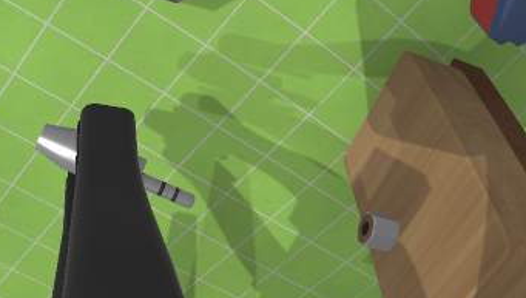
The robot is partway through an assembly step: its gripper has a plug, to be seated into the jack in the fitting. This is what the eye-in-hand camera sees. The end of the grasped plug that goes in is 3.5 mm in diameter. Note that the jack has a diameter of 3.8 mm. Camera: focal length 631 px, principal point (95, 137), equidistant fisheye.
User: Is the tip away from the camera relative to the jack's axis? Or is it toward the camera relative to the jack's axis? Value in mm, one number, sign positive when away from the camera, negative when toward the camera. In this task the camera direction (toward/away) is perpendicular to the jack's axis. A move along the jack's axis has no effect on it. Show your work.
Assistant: Tip at (193, 202), jack at (365, 228)
Gap along the axis ≈ 49.1 mm
Pushed straight in, it lands at (371, 243)
Its miss has a component of 9.8 px toward the camera
Scale that way ≈ 1.87 px/mm
Offset = 9.8 / 1.87 = 5.2 mm
Answer: -5.2

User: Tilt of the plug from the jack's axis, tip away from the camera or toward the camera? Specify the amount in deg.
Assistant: Toward, 5°

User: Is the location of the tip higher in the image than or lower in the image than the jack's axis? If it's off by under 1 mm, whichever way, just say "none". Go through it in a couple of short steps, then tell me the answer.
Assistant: Tip at (193, 202), jack at (365, 228)
Gap along the axis ≈ 49.1 mm
Pushed straight in, it lands at (371, 243)
Its miss has a component of 13.3 px down in the image
Scale that way ≈ 3.87 px/mm
Offset = 13.3 / 3.87 = 3.4 mm
Answer: Lower

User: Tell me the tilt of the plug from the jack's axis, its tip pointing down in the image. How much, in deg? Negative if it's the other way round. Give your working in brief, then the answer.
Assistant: Tip at (193, 202)
30 mm back along its center line: (75, 151)
If it were straight, that would be at (67, 172)
The difference has a component of 22.2 px up in the image
At about 4.36 px/mm, that's 22.2 / 4.36 = 5.1 mm
Its back end leans asin(5.1 / 30) = 10° that way, so its tip points down in the image
Answer: 10

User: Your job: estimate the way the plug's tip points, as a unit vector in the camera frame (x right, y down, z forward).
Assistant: [0.92, 0.40, -0.03]

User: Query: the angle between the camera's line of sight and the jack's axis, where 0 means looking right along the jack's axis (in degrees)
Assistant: 60°

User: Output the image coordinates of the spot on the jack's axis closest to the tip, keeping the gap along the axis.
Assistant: (191, 187)

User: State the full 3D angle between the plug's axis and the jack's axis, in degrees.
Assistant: 11°
